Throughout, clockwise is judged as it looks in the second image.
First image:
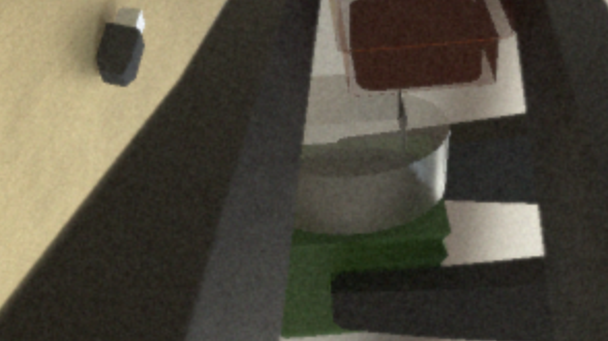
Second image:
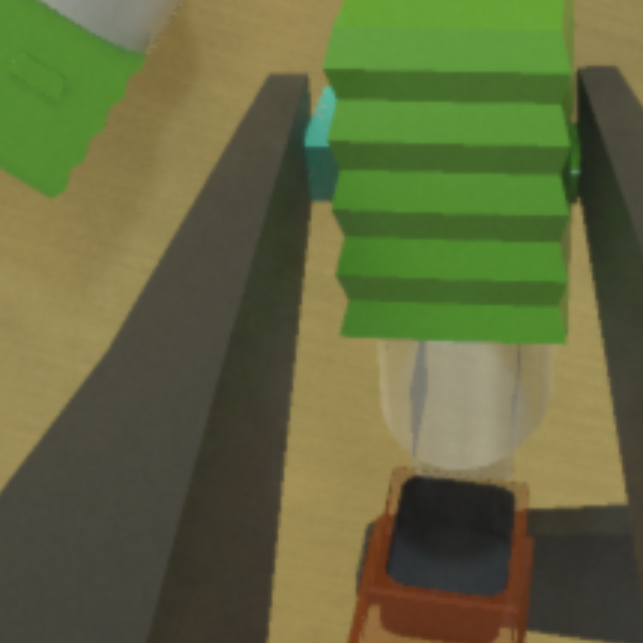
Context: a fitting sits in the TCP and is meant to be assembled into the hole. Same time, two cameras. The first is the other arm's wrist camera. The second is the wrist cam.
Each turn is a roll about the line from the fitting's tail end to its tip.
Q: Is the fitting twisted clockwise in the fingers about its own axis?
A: yes

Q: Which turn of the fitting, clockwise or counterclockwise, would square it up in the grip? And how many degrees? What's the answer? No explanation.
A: counterclockwise, 6°

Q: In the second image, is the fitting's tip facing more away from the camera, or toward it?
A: away
